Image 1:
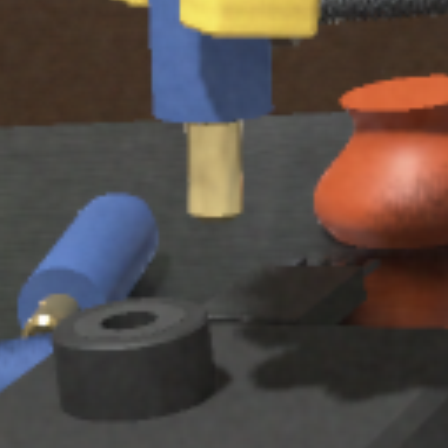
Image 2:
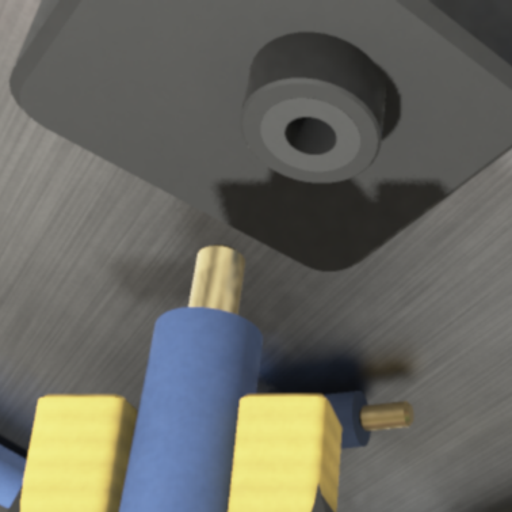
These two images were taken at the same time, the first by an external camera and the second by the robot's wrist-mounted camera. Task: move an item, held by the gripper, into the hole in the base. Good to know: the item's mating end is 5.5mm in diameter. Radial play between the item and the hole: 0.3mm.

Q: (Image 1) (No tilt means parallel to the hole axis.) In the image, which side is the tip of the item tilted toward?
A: Left

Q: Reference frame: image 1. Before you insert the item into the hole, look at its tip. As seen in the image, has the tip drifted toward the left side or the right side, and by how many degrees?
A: The left side, 5 degrees

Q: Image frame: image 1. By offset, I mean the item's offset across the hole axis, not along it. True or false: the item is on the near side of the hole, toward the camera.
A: True

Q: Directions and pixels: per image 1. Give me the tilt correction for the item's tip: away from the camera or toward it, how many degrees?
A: Away from the camera, 2°

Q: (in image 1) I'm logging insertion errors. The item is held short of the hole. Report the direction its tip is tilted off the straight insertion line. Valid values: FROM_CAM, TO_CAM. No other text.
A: TO_CAM

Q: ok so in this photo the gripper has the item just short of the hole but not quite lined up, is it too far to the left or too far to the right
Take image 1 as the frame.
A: too far to the right

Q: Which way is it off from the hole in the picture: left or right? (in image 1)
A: Right

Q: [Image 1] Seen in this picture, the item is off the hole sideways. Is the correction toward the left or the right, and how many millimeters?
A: Toward the left, 10.2 mm
